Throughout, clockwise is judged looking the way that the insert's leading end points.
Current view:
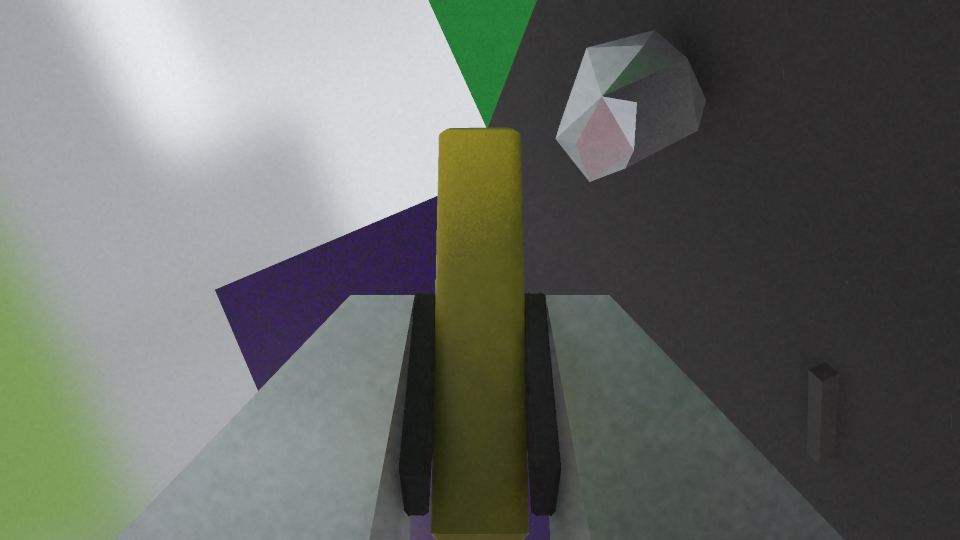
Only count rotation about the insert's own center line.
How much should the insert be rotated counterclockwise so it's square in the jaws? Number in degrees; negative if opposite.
0

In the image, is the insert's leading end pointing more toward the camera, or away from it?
away
